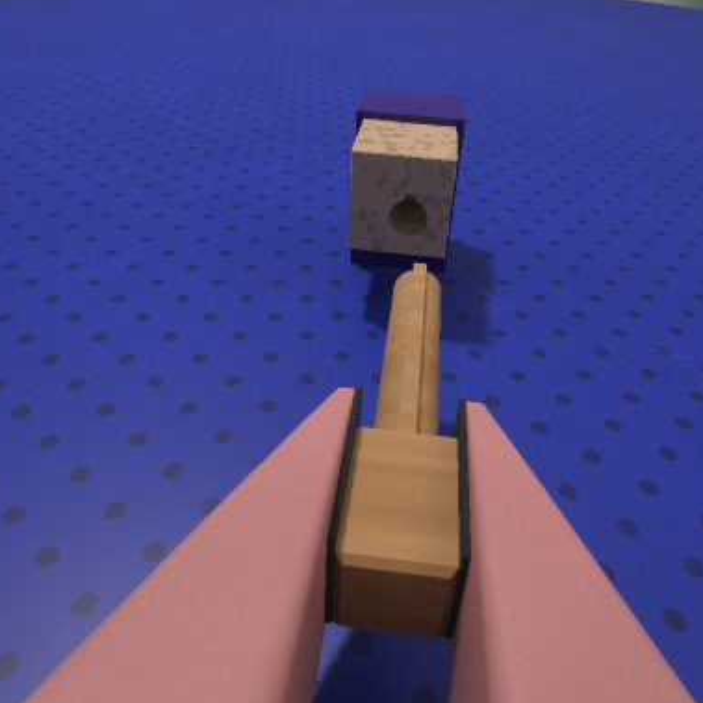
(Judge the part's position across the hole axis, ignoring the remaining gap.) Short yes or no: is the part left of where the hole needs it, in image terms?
No
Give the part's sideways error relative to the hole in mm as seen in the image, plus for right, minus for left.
+4.2 mm
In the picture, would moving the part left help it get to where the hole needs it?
Yes
